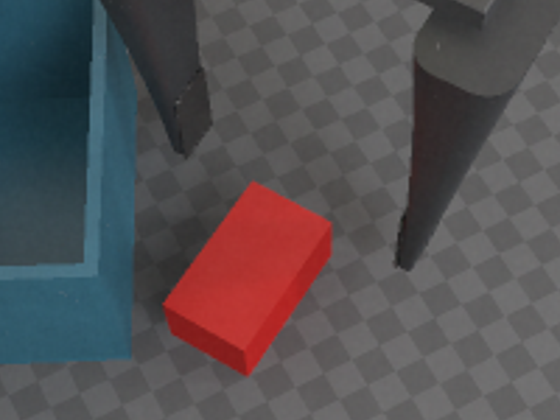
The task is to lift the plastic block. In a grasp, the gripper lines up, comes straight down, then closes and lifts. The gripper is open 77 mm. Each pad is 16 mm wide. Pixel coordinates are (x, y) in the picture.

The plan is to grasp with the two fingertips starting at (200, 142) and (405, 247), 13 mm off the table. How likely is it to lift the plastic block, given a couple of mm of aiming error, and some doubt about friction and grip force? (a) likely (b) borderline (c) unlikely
b
